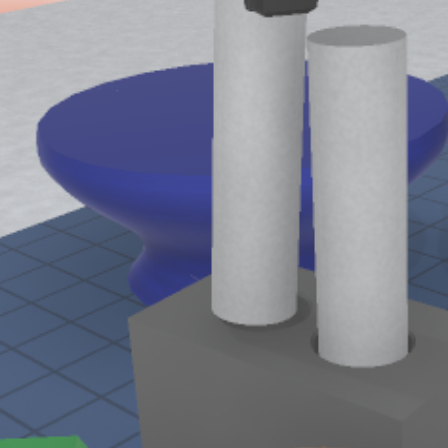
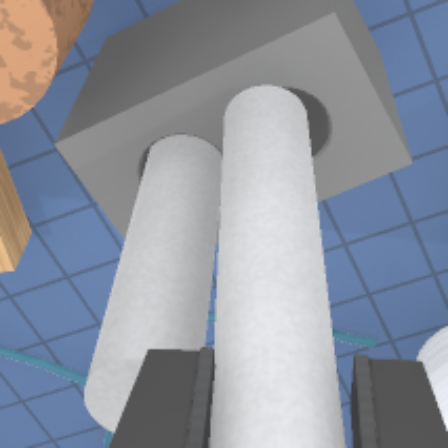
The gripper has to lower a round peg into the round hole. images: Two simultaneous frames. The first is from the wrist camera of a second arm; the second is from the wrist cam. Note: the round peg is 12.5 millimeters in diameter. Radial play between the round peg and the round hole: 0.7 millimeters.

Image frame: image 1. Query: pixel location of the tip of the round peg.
[254, 307]
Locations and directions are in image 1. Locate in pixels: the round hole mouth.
[264, 308]
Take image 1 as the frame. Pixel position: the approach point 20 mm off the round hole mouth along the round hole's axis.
[257, 183]
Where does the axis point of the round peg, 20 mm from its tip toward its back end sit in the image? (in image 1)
[256, 177]
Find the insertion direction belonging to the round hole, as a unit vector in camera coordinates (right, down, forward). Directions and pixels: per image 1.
[0.05, 0.93, 0.36]
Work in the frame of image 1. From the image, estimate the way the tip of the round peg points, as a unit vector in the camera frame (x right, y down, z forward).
[-0.02, 0.95, 0.30]
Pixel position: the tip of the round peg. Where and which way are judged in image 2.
[265, 120]
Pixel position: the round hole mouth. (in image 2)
[284, 129]
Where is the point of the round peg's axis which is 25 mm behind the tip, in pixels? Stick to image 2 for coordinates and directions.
[269, 239]
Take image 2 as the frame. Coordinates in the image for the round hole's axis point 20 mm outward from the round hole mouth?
[286, 208]
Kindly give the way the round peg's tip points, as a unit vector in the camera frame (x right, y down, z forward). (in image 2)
[0.00, -0.51, 0.86]
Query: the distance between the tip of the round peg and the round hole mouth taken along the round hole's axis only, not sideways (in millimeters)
2
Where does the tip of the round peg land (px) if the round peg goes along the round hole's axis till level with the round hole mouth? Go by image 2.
[265, 113]
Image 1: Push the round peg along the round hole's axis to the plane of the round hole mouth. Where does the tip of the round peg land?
[254, 320]
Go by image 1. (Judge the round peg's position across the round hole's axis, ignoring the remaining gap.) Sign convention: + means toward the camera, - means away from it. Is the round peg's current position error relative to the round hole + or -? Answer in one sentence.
The error is +.
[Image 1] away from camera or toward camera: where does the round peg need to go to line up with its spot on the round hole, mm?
away from camera, 4 mm
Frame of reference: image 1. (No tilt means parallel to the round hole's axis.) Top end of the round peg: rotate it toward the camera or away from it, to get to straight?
Toward
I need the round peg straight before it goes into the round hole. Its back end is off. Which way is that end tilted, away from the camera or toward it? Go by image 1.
Away from the camera.
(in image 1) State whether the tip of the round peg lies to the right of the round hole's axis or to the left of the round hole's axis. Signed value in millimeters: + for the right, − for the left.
-2
